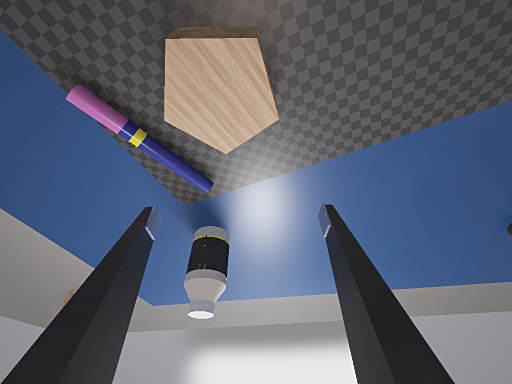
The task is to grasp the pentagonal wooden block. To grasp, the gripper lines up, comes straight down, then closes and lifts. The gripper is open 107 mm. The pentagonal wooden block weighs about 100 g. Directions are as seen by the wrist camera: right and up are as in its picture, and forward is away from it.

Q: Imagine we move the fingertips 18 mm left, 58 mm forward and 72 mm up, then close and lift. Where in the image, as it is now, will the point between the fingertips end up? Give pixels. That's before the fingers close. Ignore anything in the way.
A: [225, 128]

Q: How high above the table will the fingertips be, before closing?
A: 3 mm

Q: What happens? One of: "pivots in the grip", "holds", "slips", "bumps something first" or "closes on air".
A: slips

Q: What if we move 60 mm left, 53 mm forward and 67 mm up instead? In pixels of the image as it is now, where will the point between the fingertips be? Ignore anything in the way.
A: [178, 132]

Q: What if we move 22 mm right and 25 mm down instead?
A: [272, 248]

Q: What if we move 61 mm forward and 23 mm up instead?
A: [244, 181]

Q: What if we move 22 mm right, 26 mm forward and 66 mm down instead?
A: [269, 292]

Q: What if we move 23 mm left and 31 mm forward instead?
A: [214, 207]

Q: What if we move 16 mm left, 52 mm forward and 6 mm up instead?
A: [226, 198]

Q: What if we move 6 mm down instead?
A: [240, 219]

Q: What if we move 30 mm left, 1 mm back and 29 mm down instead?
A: [194, 255]
